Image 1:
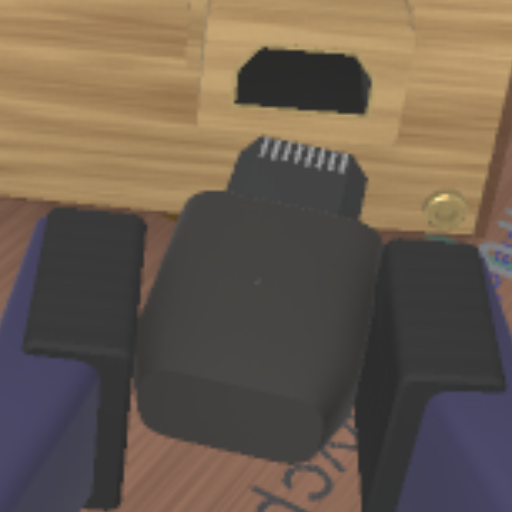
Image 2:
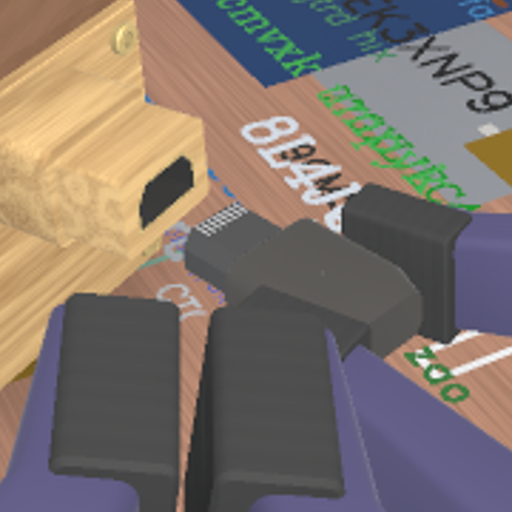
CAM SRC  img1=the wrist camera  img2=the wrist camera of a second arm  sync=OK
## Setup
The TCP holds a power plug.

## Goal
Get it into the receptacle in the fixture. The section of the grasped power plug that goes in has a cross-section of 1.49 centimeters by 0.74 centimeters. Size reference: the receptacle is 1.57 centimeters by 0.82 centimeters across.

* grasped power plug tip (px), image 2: (213, 231)
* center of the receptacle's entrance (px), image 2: (166, 188)
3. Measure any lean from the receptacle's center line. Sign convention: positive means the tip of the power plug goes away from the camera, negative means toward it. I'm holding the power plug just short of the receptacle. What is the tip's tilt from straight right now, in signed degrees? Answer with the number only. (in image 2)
7
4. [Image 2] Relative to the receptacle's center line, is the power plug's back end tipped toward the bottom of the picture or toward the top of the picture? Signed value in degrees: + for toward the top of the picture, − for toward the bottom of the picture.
-9
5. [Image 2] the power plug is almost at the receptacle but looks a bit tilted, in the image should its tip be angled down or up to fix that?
its tip should be angled down.
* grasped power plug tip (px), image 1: (303, 169)
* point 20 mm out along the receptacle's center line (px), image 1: (310, 182)
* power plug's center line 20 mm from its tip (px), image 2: (296, 280)
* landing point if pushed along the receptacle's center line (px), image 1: (300, 122)
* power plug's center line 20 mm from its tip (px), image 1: (269, 282)
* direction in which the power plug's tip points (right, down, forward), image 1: [0.20, -0.46, 0.86]
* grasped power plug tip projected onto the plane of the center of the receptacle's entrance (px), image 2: (170, 215)
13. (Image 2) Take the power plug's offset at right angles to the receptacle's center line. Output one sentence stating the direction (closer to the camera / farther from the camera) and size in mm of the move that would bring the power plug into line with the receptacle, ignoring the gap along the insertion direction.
Move it 4 mm closer to the camera.
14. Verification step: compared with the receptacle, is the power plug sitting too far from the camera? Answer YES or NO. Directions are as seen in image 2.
YES
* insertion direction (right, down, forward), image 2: [-0.80, -0.21, 0.56]
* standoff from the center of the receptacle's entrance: 10 mm
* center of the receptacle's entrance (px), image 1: (304, 80)
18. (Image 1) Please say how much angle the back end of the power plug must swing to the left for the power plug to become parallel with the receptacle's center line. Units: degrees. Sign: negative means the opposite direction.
-11
